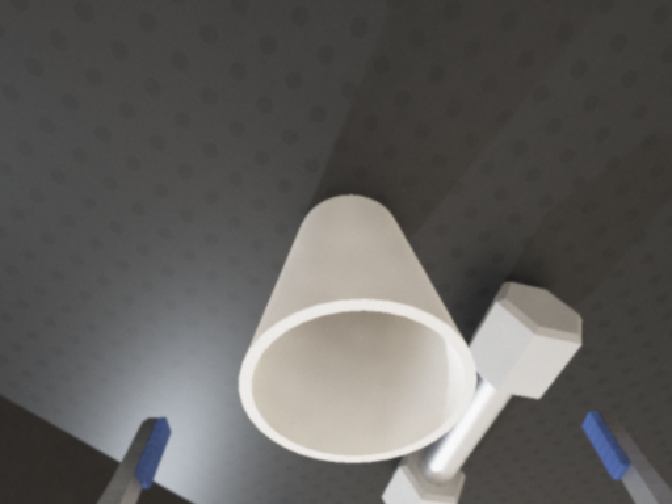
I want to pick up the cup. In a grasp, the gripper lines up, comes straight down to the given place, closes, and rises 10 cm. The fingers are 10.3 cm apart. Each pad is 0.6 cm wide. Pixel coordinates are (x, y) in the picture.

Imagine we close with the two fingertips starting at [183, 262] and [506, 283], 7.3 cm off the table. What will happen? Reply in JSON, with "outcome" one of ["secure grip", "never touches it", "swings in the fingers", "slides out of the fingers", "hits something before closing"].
{"outcome": "slides out of the fingers"}
